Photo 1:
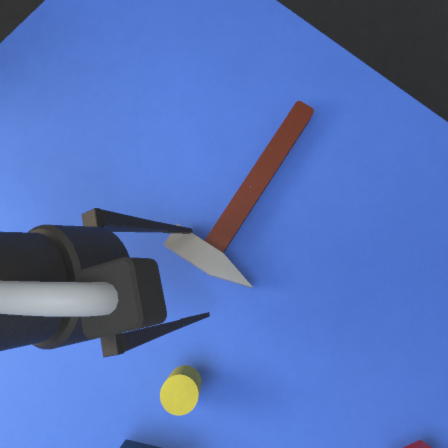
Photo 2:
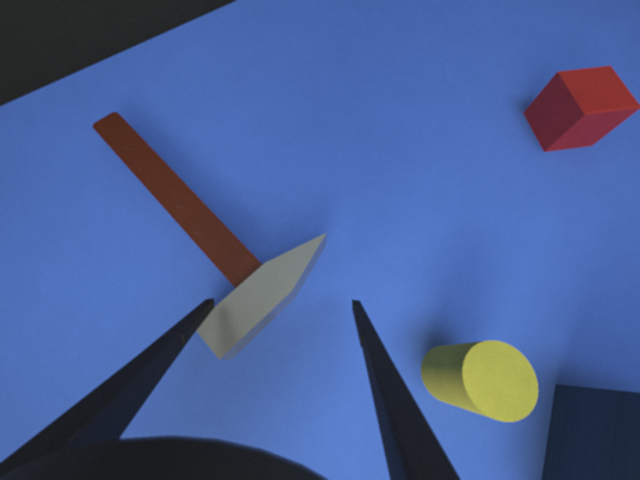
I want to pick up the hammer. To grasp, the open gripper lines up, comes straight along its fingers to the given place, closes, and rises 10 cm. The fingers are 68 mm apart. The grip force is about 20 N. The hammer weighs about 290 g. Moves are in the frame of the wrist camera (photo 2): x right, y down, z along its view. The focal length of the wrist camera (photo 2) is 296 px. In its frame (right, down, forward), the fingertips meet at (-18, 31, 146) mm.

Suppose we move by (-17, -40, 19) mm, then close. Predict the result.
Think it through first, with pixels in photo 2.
Open fingertips: (195, 224) and (317, 225)
Their height above the table: 29 mm
Way in: clear.
Between the pads: nothing. They close 10 mm to the side of it.
Answer: The fingers miss it, and close on air.
